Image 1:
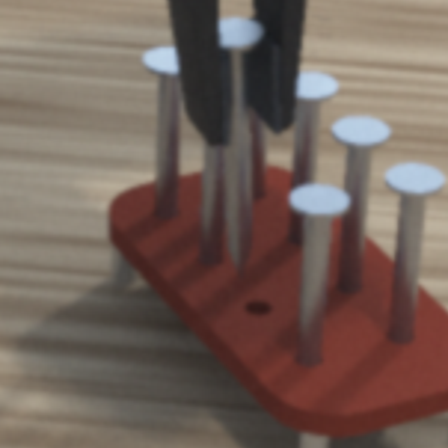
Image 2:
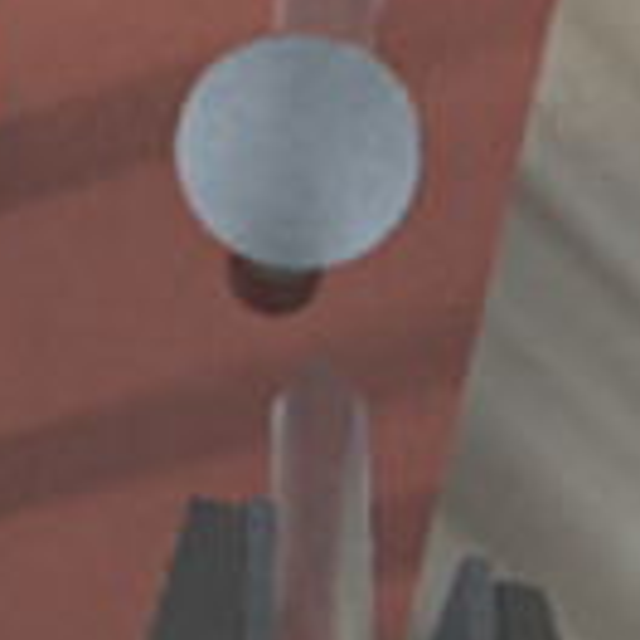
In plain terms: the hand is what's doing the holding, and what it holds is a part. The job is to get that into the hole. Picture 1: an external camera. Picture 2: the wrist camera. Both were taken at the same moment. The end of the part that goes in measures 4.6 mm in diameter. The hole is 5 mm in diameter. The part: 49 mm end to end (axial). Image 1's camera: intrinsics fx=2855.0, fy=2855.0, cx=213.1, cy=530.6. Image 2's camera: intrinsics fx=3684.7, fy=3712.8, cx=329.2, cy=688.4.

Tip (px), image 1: (240, 277)
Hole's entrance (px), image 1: (258, 308)
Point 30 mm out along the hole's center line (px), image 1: (266, 160)
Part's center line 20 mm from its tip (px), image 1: (238, 180)
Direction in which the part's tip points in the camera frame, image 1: [0.03, 0.80, 0.61]
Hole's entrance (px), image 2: (274, 271)
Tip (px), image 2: (320, 358)
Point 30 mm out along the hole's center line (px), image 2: (219, 529)
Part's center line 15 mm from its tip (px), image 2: (320, 495)
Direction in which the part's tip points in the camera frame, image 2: [0.00, -0.50, 0.86]
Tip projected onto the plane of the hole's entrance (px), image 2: (329, 309)
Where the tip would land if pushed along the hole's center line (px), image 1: (239, 307)
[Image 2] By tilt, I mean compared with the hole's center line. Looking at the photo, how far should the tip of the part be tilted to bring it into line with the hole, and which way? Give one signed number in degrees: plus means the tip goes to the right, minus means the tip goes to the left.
4°
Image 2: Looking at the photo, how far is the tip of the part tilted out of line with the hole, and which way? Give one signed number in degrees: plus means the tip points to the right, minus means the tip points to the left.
-4°
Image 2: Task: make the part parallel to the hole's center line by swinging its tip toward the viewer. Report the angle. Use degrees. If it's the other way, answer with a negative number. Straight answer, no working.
-1
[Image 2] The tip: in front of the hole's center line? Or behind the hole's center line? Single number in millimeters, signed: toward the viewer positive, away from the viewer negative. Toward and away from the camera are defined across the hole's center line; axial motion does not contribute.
-1.5
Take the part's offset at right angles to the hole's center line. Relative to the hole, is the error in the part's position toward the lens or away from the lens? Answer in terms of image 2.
Away from the lens
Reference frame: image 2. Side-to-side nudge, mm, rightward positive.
-3.1 mm
